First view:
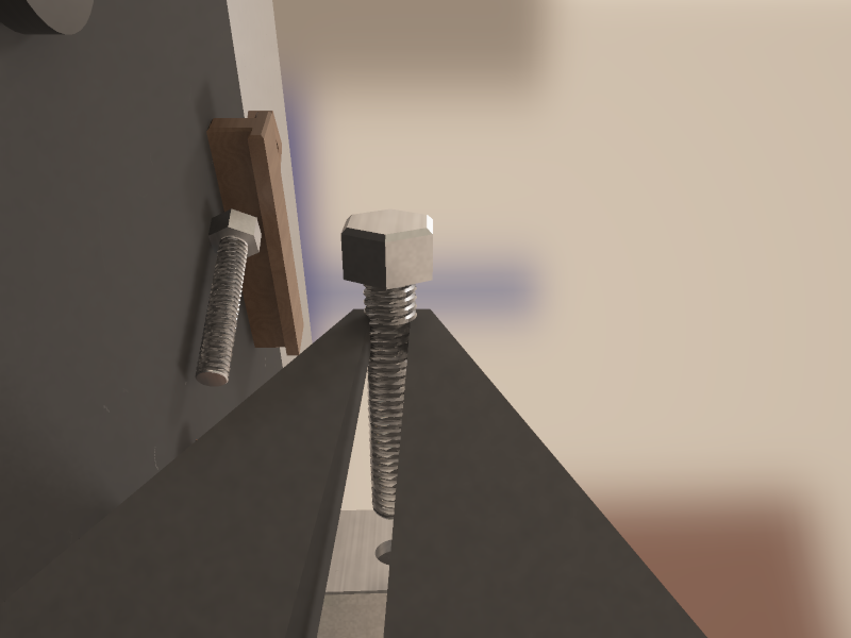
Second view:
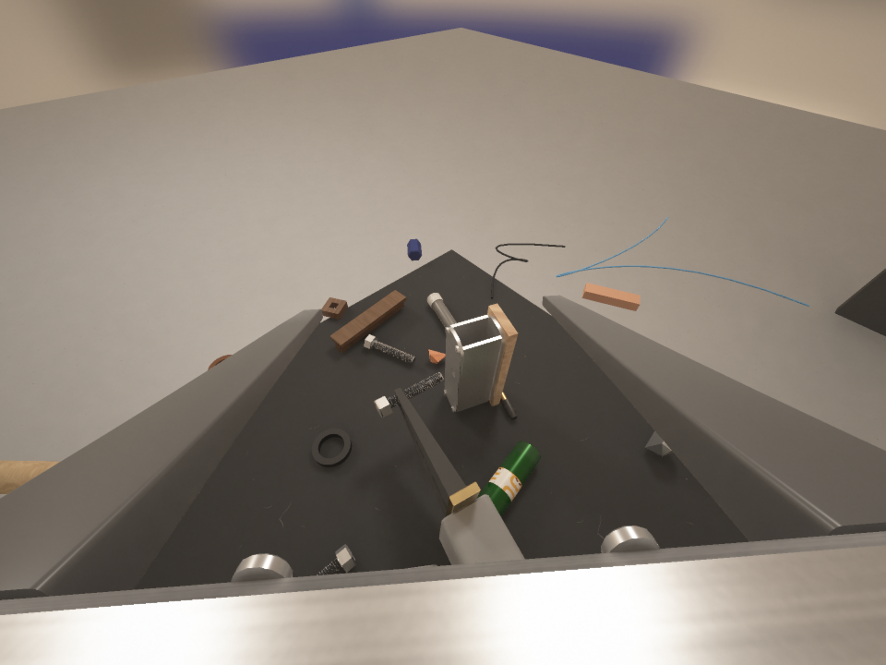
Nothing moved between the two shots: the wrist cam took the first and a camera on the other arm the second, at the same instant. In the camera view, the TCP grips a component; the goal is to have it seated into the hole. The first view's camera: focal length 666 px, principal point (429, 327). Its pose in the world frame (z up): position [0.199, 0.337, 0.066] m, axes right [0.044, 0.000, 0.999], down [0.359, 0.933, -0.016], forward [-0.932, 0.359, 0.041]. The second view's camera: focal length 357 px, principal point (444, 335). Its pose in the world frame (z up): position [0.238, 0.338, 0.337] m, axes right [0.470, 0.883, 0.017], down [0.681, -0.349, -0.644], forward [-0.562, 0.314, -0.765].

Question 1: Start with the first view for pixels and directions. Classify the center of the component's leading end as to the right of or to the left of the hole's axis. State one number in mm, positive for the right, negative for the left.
-0.6
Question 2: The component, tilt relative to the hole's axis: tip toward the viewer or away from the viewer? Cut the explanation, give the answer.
away
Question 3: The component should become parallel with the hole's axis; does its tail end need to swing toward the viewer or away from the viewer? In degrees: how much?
away, 11 degrees
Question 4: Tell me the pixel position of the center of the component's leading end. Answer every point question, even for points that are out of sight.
(395, 505)
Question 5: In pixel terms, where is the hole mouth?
(398, 551)
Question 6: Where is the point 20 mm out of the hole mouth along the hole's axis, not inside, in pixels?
(396, 469)
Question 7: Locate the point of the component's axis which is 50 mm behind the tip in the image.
(389, 290)
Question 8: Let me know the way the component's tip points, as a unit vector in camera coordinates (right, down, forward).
[0.00, 0.90, 0.43]
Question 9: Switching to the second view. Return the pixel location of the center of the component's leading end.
(441, 376)
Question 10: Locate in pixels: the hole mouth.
(452, 371)
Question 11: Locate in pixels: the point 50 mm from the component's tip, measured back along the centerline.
(392, 402)
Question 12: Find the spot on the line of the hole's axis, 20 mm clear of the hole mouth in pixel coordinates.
(432, 378)
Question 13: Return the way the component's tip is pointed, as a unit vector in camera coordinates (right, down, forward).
[0.84, -0.40, 0.36]
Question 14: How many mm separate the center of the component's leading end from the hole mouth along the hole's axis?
11.7 mm
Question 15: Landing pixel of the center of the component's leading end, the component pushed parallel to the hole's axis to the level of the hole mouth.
(453, 372)
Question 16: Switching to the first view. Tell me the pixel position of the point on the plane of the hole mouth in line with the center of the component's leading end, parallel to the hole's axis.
(396, 553)
